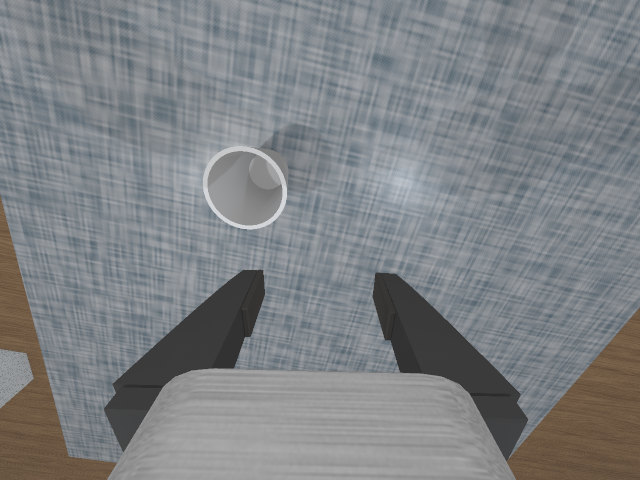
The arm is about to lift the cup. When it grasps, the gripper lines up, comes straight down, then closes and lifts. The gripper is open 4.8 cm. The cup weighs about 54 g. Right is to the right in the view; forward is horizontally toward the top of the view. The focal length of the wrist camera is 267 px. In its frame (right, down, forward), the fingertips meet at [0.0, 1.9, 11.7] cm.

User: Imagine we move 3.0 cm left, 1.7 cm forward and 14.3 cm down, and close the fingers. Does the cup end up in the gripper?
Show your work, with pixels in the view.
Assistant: Open fingertips: [261, 180] and [314, 181]
Their height above the table: 5.6 cm
Way in: clear.
The fingers overlap it by 3.7 cm from their tips.
Width at the pads: 0.6 cm
Once gripped, the pads press on it about 10° from head-on.
Weight: about 54 g
Center of mass: [258, 178], 2.9 cm horizontally from the middle of where it's gripped
The pads can hold that.
Answer: Yes
